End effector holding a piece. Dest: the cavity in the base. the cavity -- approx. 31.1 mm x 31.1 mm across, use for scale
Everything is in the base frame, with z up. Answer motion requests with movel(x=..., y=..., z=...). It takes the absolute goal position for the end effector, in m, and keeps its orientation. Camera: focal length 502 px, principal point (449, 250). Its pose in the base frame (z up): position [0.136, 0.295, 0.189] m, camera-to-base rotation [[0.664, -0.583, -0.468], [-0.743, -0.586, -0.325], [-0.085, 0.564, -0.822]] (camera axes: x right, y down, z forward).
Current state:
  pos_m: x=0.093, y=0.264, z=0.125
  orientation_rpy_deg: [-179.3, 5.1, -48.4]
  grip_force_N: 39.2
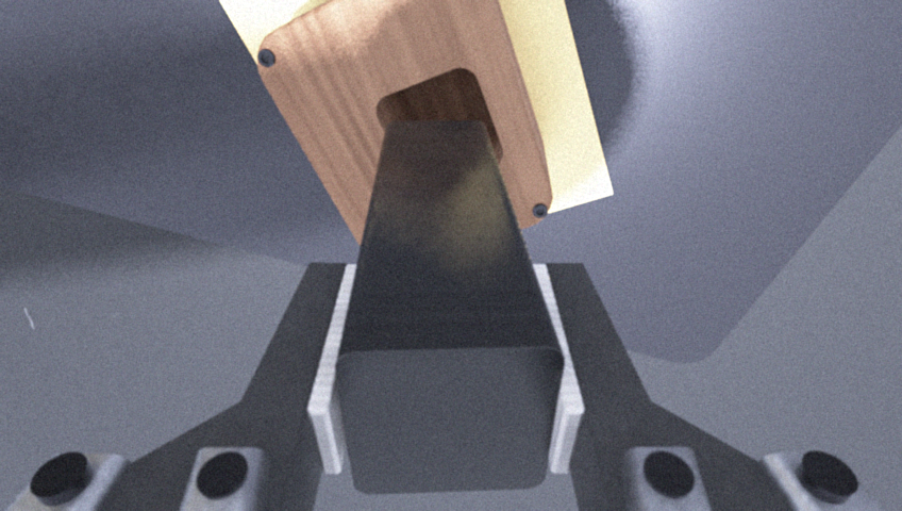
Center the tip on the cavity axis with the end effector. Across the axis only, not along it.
movel(x=0.094, y=0.266, z=0.125)

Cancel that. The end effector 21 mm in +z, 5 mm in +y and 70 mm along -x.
movel(x=0.023, y=0.269, z=0.146)
